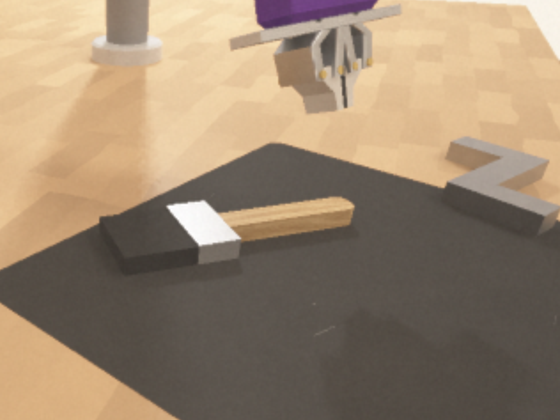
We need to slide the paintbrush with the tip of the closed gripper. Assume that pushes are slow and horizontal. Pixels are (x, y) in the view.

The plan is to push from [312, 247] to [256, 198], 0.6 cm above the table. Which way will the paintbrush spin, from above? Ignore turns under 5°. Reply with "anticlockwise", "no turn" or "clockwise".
anticlockwise
